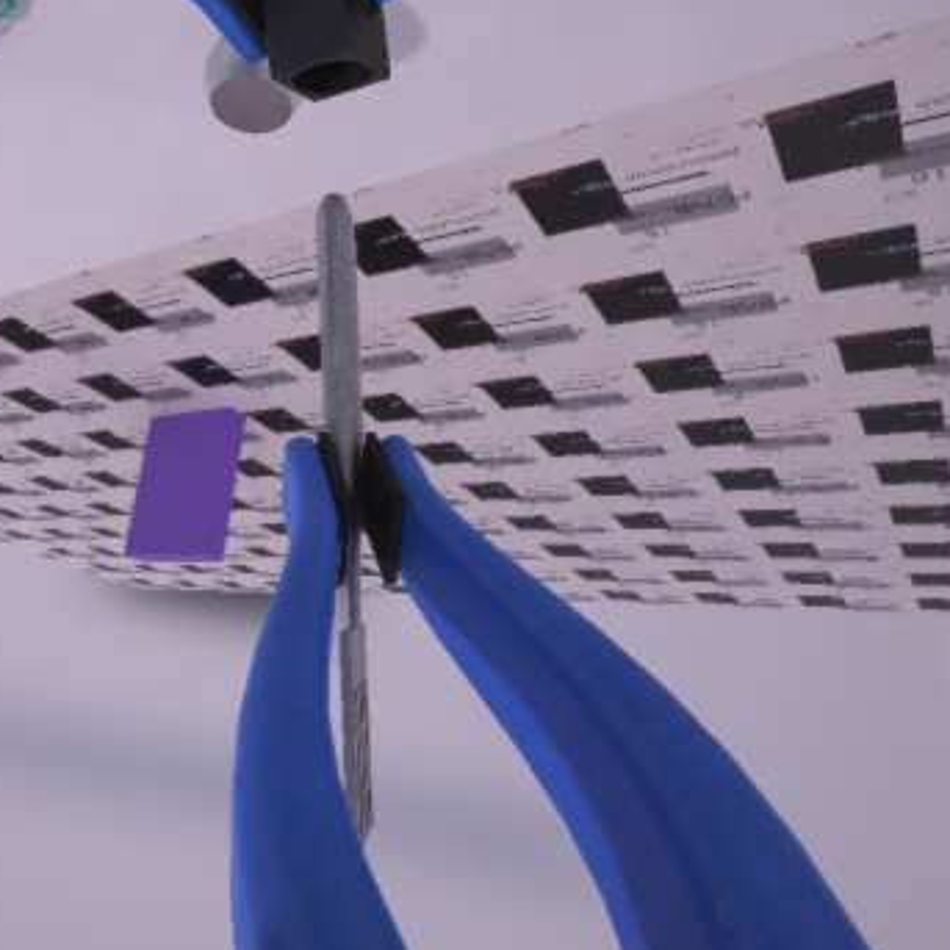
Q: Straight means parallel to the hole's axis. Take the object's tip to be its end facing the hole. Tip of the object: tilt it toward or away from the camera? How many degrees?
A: Toward, 9°
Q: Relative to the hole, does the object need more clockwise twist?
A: No.
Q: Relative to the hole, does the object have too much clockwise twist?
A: Yes.
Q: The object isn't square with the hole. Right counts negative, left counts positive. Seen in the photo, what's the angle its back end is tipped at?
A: 4°
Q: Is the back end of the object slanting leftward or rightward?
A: It slants leftward.
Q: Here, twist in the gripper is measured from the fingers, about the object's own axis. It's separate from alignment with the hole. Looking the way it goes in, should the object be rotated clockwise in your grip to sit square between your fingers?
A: Yes
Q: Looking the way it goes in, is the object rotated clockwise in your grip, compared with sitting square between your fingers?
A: No
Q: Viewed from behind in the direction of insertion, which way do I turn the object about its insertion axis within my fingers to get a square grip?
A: Clockwise
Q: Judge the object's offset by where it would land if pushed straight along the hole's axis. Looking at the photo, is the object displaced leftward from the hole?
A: Yes
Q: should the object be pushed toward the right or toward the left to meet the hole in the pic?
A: toward the right
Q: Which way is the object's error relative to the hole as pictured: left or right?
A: Left
